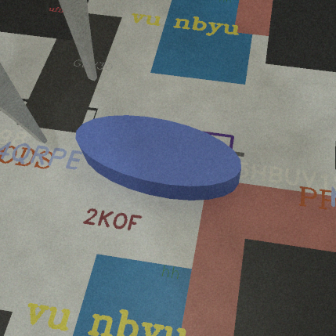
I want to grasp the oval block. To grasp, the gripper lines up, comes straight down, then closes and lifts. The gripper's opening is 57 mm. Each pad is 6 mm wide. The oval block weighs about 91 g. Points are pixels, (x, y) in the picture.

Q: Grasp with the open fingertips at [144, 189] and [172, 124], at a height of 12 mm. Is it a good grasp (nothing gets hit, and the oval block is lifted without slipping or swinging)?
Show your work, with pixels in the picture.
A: Way in: clear.
The fingers overlap it by 9 mm from their tips.
Width at the pads: 49 mm
Once gripped, the pads press on it head-on.
Weight: about 91 g
Center of mass: [158, 157], 1 mm horizontally from the middle of where it's gripped
The pads can hold that.
Answer: Yes
